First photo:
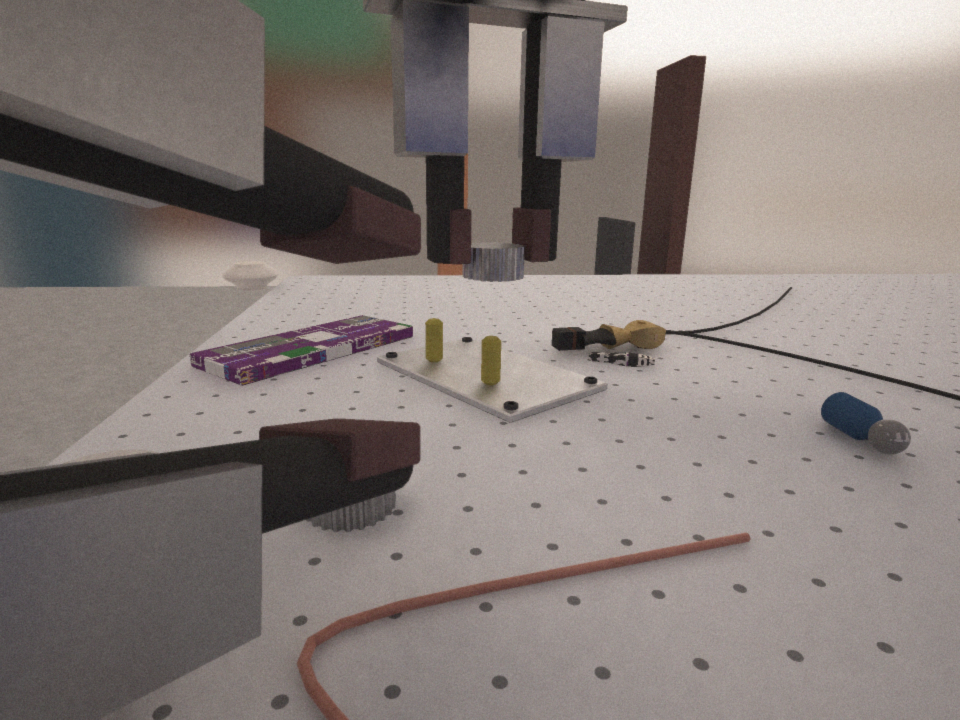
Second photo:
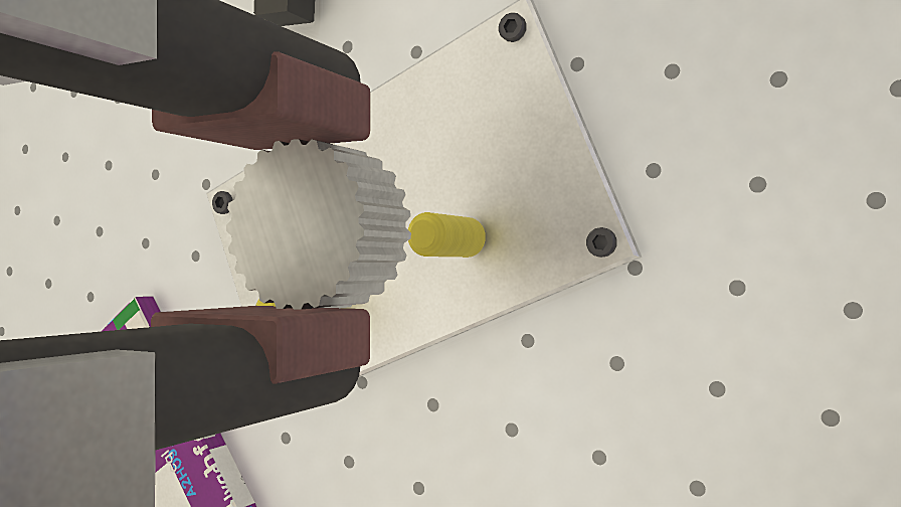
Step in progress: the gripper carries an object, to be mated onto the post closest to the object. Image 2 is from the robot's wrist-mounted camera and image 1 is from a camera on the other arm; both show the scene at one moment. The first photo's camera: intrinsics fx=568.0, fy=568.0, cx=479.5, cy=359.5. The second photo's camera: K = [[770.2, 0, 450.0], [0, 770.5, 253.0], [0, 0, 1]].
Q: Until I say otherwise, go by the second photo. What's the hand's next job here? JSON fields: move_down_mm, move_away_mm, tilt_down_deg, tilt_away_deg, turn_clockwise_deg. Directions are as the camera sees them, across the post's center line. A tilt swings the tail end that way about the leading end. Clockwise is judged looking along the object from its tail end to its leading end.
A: {"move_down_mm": 0.0, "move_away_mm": 0.0, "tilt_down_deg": 0, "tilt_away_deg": 0, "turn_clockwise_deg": 0}
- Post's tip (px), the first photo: [491, 337]
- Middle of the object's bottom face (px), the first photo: [492, 276]
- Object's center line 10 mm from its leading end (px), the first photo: [493, 253]
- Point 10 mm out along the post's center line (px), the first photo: [492, 314]
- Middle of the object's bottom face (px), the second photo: [343, 228]
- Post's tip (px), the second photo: [422, 234]
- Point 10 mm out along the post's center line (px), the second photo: [395, 232]
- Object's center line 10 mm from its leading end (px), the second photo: [304, 225]
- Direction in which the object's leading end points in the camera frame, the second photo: [0.46, 0.01, 0.89]
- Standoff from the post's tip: 26.5 mm
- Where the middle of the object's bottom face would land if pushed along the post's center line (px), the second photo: [422, 234]
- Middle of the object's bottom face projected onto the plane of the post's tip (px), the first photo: [491, 337]
